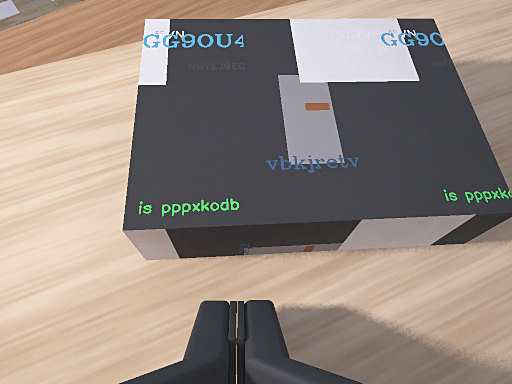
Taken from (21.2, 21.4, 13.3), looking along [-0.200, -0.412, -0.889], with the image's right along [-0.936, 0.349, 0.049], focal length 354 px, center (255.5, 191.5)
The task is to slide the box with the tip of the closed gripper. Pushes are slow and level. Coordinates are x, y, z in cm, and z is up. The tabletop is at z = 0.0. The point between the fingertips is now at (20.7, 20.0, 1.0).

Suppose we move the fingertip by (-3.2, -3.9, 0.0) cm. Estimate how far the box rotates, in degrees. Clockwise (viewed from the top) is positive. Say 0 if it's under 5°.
0
